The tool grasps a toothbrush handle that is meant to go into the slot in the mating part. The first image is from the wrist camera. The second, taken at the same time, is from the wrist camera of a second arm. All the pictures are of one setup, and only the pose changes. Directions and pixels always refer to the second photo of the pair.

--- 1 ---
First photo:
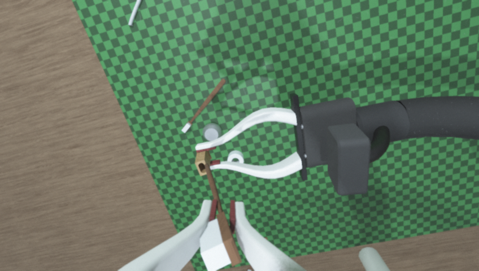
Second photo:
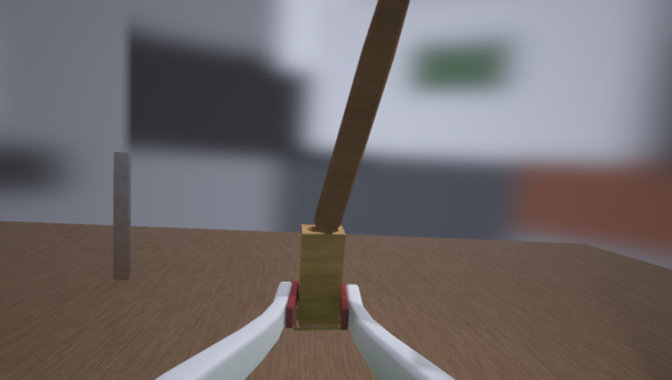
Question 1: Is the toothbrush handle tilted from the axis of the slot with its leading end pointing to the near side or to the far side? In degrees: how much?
9° to the far side
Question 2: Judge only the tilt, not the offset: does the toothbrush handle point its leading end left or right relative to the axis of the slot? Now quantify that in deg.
12° left
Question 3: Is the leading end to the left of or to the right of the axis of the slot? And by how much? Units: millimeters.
1 mm right
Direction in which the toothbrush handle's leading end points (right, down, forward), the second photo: [-0.27, 0.90, 0.35]

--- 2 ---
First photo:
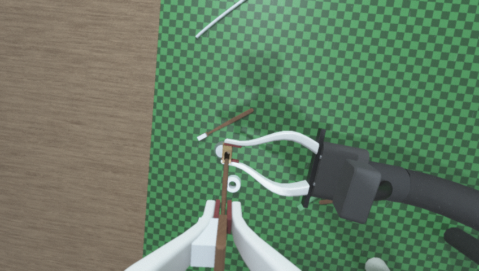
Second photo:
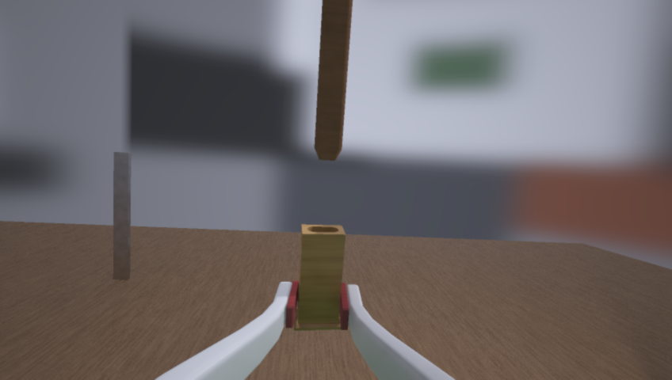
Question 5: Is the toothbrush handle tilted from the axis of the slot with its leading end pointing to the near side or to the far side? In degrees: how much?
0°
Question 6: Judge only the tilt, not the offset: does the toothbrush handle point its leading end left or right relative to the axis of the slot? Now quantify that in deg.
0°
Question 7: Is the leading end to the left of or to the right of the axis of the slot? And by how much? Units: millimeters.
0 mm
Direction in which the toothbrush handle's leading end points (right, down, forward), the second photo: [-0.07, 0.97, 0.22]

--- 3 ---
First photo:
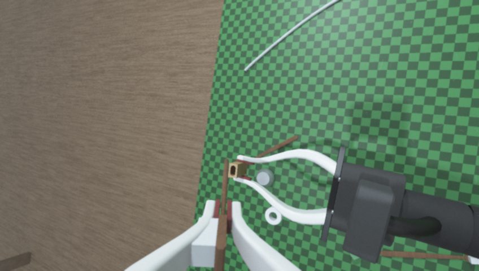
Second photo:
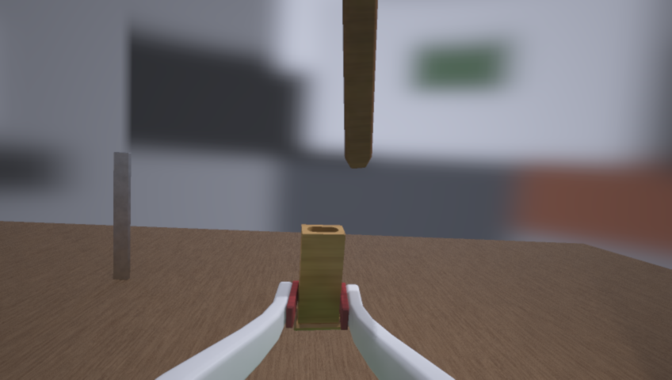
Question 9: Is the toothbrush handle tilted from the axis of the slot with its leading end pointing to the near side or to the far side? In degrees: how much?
21° to the far side
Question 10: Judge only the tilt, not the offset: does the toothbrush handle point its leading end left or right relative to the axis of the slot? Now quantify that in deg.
5° right
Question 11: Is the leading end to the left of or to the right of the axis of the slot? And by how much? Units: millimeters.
11 mm right
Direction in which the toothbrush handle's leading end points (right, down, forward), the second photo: [0.03, 0.83, 0.55]
